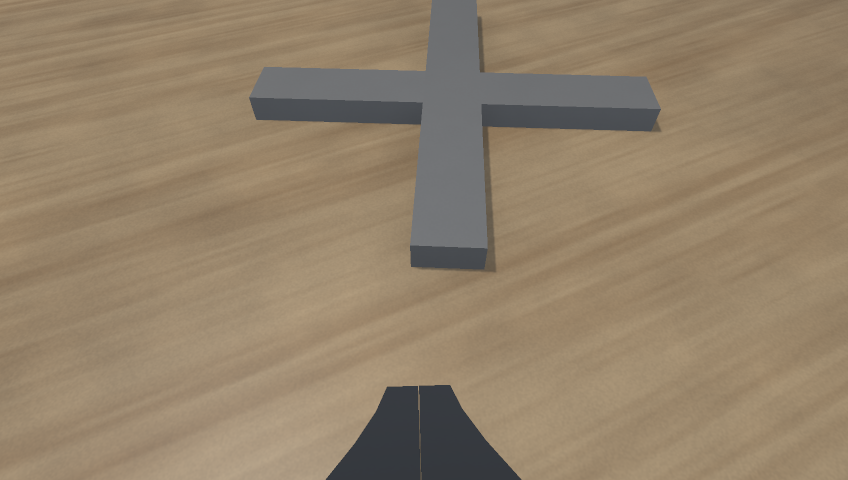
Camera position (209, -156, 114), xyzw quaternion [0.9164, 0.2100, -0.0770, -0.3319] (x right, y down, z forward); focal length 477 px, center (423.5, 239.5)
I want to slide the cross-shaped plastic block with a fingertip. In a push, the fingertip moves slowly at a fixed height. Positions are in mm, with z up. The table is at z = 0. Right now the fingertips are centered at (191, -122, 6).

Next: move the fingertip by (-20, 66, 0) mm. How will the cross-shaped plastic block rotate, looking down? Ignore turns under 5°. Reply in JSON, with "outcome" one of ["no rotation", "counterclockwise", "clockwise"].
{"outcome": "no rotation"}

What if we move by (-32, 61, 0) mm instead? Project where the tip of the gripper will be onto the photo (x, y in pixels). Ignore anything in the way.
(412, 200)

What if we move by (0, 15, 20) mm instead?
(450, 321)

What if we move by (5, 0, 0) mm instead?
(438, 428)

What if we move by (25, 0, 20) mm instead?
(542, 440)

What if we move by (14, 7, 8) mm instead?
(493, 405)
